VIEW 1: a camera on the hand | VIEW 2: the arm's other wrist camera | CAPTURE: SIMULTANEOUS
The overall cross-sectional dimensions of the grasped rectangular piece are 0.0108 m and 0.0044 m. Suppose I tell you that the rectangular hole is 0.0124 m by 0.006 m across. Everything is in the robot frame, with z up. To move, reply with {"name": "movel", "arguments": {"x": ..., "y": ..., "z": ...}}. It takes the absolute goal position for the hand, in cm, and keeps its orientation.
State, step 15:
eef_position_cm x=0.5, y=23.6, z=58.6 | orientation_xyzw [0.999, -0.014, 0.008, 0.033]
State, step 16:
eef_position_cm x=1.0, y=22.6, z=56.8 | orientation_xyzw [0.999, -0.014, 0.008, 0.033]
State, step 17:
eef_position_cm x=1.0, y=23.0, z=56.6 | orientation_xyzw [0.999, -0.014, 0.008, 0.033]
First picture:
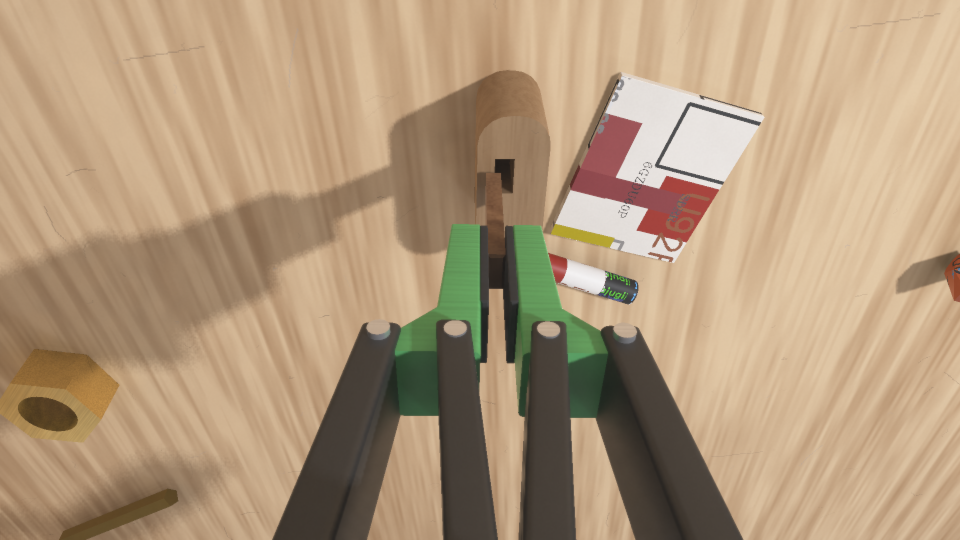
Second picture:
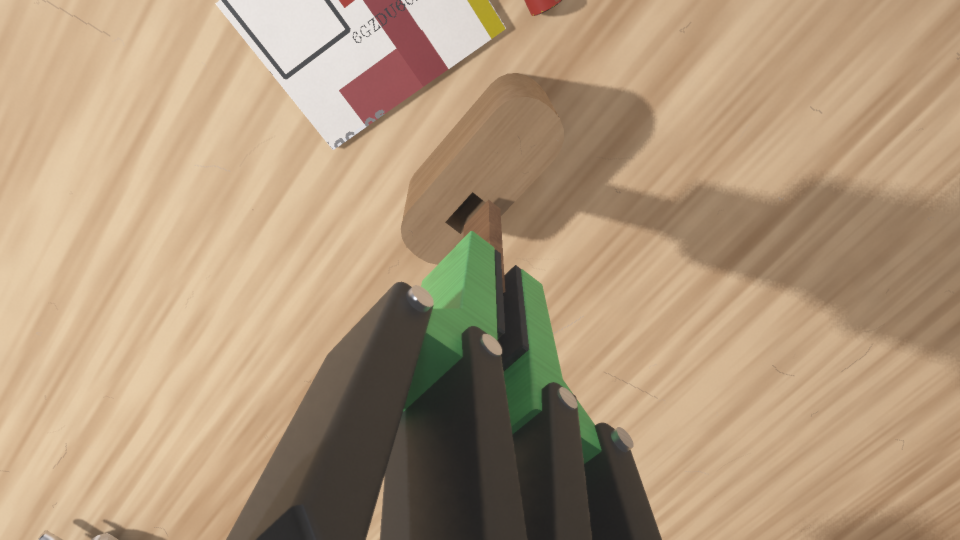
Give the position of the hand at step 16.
x=1.0, y=22.6, z=56.8

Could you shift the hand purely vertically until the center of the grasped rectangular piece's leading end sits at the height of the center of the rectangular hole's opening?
{"name": "movel", "arguments": {"x": 1.0, "y": 23.0, "z": 56.4}}
